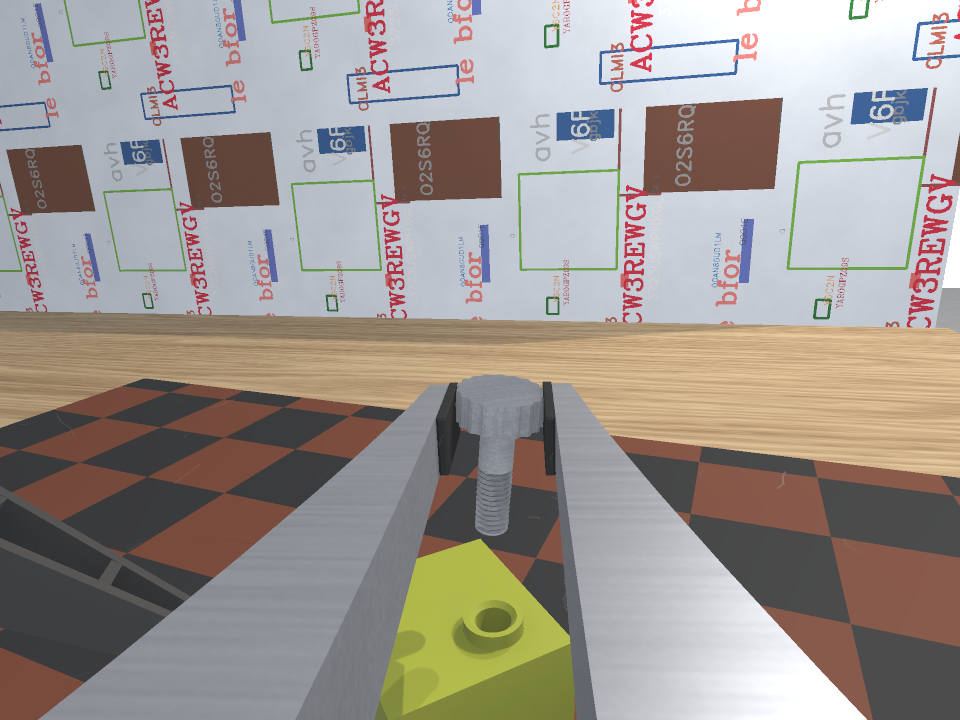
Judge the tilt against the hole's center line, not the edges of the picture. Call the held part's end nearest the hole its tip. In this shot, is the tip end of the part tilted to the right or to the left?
It's tilted to the left.
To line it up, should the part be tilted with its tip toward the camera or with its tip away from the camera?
Tilt it 3° with its tip toward the camera.
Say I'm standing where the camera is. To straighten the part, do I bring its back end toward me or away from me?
Away
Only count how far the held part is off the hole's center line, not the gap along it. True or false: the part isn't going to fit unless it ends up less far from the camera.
True
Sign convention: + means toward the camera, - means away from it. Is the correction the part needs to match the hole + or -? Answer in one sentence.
The correction is +.
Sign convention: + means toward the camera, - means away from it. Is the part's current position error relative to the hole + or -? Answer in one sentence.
The error is -.
